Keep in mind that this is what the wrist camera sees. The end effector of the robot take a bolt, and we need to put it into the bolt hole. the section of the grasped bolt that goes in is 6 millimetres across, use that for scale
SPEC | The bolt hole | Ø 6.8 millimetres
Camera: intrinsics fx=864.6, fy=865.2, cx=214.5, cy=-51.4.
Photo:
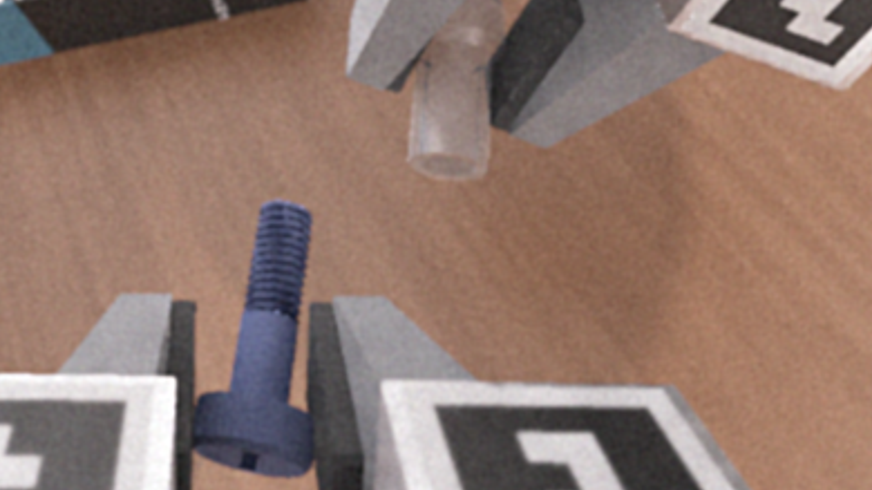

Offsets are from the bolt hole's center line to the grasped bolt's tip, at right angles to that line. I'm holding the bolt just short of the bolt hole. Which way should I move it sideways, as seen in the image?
Right.

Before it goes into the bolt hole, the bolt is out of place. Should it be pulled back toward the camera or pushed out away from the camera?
Pushed out

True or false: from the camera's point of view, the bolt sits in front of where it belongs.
True

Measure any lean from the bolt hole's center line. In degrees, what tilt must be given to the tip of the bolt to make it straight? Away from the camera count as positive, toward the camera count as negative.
-8°

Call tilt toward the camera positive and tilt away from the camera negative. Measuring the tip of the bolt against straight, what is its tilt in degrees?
-8°
